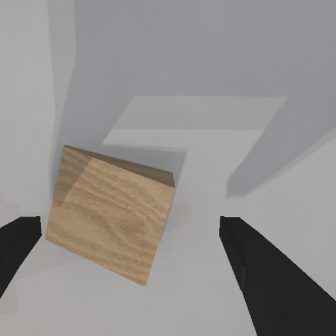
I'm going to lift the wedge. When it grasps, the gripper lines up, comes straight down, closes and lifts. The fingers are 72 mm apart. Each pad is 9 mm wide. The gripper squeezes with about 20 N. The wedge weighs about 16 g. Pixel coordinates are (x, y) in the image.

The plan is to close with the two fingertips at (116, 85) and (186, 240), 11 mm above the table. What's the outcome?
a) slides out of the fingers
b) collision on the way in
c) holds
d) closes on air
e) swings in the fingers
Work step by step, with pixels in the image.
Way in: clear.
The fingers overlap it by 9 mm from their tips.
They meet a corner or a slope.
That's too steep for friction to hold.
Answer: a
